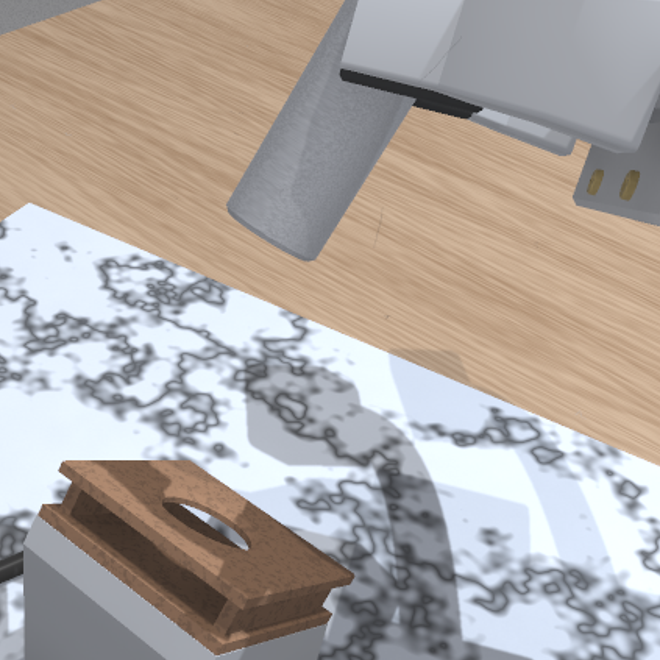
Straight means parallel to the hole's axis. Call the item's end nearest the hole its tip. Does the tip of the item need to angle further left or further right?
Further right
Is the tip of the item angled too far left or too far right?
Too far left
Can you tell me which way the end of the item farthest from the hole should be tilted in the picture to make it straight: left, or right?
Left
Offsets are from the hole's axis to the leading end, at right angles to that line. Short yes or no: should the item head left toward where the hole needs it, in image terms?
No
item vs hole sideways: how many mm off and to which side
16 mm, left
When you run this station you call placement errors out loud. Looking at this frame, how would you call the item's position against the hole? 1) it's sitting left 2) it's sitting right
1
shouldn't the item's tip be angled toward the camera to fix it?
yes
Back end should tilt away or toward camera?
away
